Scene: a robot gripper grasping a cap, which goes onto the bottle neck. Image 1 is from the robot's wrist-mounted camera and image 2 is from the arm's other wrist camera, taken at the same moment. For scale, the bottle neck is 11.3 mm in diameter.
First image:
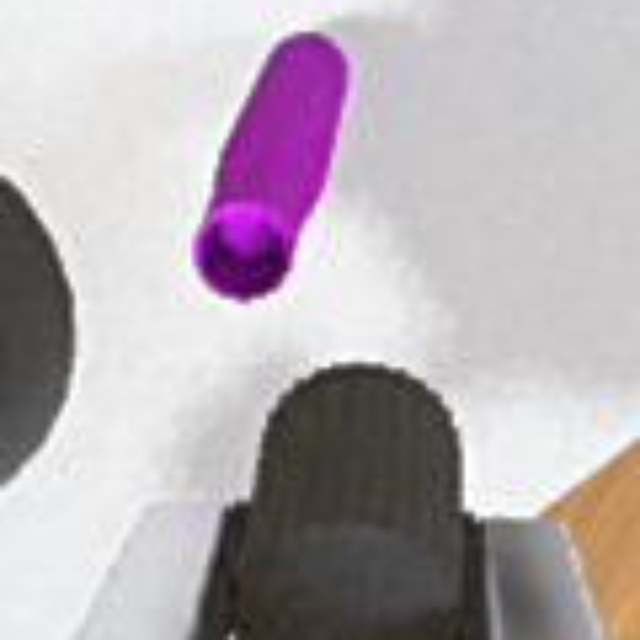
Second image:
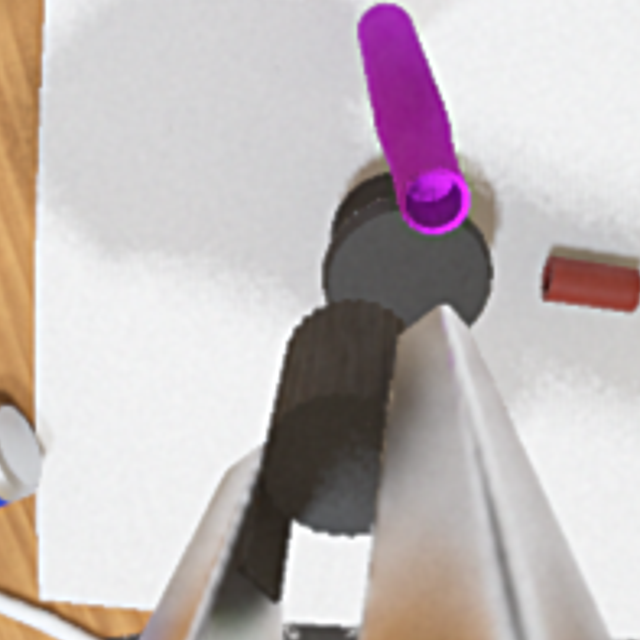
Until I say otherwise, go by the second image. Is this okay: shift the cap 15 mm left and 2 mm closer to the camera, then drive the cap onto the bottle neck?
No. That move goes the wrong way. Swing the cap's tail end 3° right and 6° farther from the camera, pivoting on its leading end. Move the cap 15 mm right and 2 mm closer to the camera. Then push it straight on.
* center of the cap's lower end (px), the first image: [361, 451]
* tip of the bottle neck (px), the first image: [242, 253]
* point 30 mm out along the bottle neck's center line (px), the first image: [214, 335]
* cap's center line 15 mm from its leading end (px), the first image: [354, 538]
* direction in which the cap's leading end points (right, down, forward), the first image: [0.00, -0.44, 0.90]
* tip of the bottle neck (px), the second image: [434, 201]
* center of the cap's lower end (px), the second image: [352, 363]
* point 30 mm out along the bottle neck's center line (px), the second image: [457, 282]
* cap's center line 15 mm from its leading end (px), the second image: [347, 415]
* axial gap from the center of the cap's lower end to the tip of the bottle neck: 43 mm
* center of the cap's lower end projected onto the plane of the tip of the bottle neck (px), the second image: [341, 230]
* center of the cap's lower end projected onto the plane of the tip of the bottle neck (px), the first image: [373, 312]

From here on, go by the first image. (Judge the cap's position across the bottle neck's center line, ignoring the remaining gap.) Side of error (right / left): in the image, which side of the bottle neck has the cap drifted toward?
Right

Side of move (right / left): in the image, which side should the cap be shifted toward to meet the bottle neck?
Left
